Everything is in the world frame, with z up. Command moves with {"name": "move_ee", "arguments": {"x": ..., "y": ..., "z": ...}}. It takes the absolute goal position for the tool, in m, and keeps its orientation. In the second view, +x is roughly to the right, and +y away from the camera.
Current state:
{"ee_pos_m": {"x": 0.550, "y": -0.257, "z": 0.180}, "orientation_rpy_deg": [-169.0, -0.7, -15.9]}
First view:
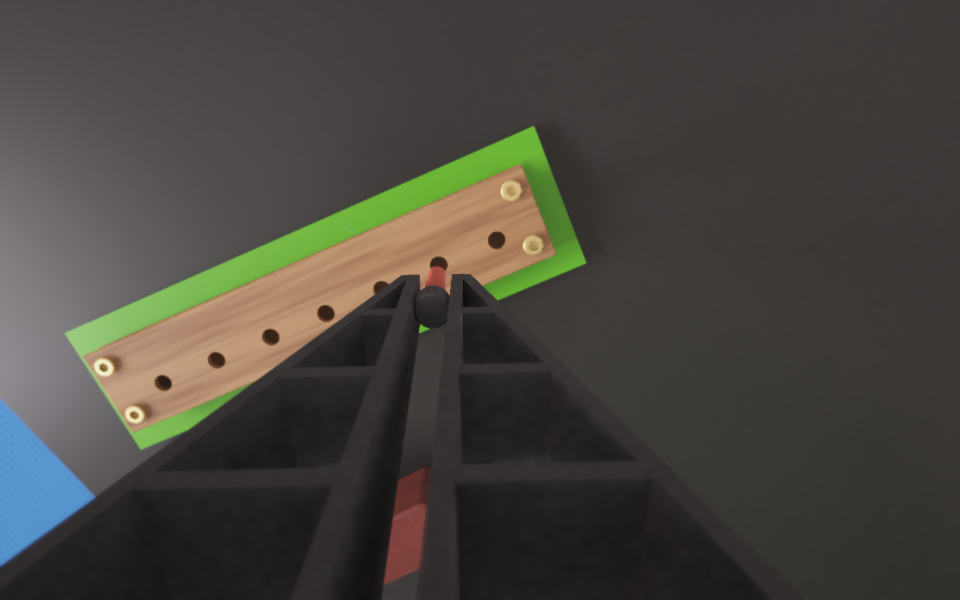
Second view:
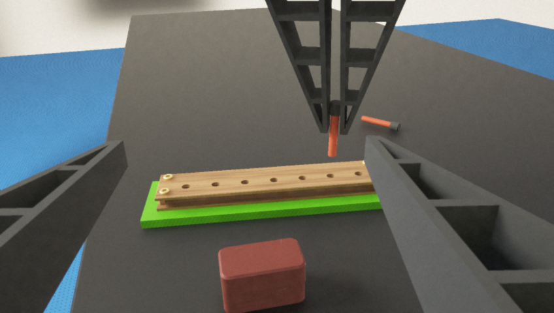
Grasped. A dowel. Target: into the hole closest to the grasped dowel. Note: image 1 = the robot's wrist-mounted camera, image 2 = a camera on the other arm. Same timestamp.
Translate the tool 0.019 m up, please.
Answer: {"name": "move_ee", "arguments": {"x": 0.550, "y": -0.257, "z": 0.199}}
